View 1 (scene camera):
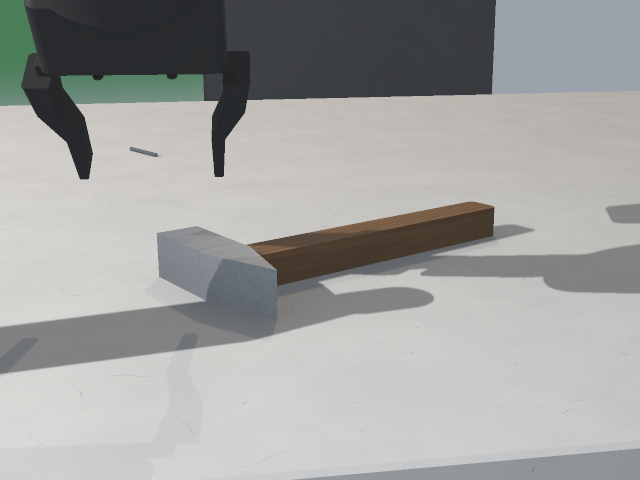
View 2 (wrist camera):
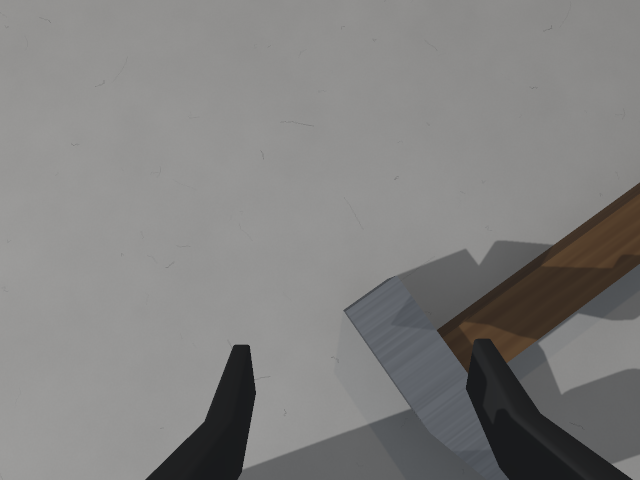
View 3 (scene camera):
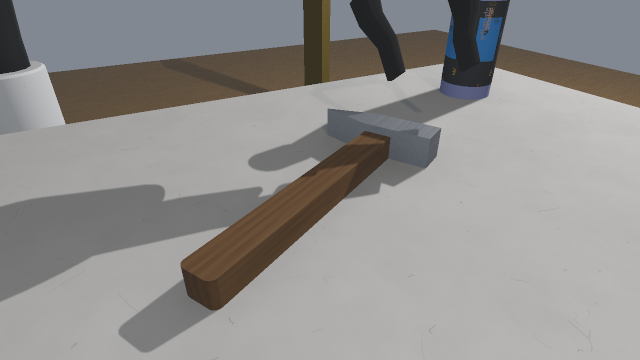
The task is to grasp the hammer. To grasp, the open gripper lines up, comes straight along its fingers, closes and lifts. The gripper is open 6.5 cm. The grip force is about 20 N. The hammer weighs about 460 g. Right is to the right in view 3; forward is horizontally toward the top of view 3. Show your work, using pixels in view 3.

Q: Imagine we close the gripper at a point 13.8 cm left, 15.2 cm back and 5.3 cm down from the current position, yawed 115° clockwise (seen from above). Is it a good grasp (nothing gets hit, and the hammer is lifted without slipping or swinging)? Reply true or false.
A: Open fingertips: (207, 302) and (238, 216)
Their height above the table: 1.4 cm
Way in: a finger hits the hammer at (265, 206).
Answer: false
